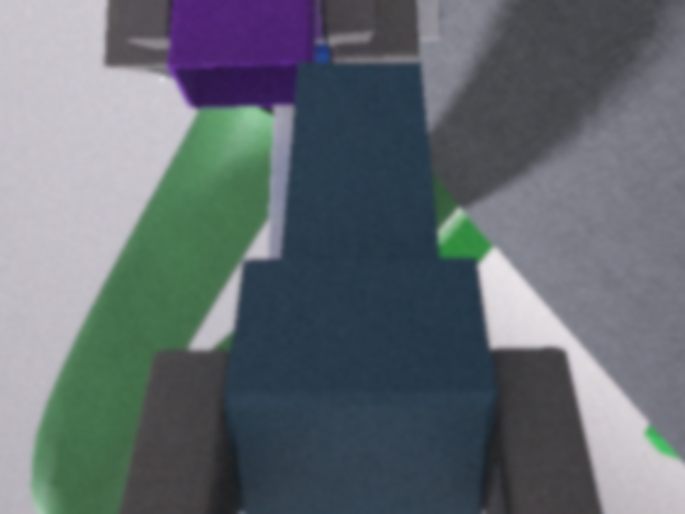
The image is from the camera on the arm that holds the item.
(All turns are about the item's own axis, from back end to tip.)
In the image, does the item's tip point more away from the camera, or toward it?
Away
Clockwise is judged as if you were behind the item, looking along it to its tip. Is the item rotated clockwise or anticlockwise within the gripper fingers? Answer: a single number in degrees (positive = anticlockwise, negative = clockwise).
0.0
